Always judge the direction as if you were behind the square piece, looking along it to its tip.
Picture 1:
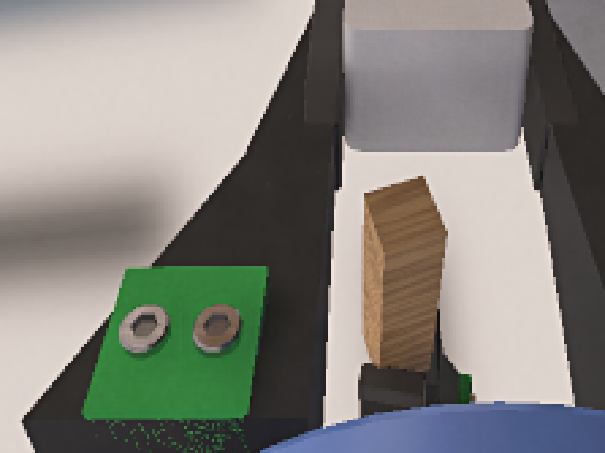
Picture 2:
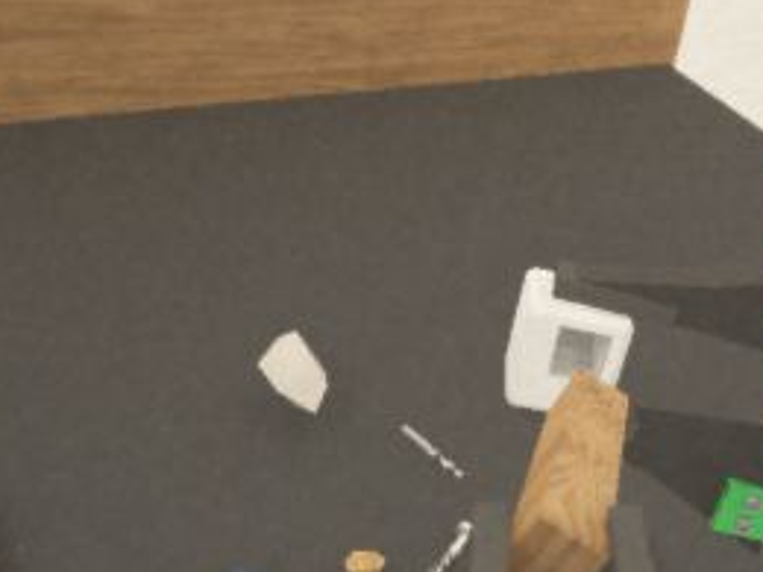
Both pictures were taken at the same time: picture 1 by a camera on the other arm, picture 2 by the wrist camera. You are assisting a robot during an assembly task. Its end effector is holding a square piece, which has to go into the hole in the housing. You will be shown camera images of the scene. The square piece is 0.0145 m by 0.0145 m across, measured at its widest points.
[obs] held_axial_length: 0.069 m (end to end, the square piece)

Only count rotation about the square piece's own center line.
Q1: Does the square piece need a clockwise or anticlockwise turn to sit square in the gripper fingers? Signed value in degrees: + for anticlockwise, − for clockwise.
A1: 30
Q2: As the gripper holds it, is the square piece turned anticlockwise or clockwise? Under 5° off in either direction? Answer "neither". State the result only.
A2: clockwise
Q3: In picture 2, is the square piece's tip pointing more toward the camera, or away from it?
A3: away
